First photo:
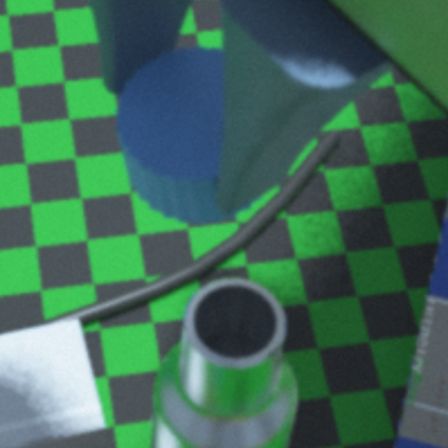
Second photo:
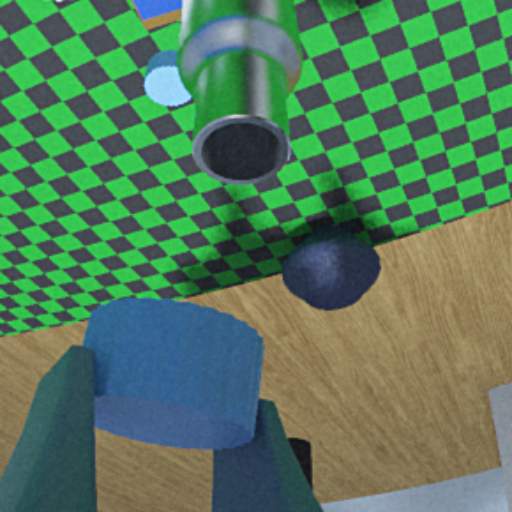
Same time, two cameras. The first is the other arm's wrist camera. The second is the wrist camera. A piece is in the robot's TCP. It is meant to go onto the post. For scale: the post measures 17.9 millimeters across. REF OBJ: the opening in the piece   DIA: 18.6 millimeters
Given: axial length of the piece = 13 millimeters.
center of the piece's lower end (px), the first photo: (202, 156)
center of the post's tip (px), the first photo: (235, 321)
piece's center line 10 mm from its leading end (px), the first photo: (197, 122)
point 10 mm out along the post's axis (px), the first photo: (238, 291)
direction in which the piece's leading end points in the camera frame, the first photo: [0.05, 0.57, 0.82]
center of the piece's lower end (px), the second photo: (176, 336)
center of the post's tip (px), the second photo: (241, 152)
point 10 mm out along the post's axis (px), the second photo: (242, 194)
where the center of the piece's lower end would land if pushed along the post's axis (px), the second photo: (190, 137)
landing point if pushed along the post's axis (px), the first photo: (191, 288)
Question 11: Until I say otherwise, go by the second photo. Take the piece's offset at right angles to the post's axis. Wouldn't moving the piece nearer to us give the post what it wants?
No
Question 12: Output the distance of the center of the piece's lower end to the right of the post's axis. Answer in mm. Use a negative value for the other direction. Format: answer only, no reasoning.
-9
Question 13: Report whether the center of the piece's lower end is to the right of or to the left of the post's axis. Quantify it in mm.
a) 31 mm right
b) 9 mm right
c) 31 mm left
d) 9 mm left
d
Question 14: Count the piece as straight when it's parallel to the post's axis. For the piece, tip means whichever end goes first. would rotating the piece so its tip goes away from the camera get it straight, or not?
yes
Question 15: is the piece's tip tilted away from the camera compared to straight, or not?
no
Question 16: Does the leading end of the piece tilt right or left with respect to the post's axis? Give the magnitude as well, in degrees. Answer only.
right, 6°
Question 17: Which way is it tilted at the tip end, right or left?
right
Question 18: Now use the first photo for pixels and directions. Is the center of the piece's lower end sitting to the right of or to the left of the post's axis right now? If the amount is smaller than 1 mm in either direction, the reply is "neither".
left
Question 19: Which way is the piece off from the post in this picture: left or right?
left
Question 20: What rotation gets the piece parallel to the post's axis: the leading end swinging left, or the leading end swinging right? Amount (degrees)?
left, 7°
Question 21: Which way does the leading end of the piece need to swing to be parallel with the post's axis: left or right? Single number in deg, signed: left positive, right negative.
7
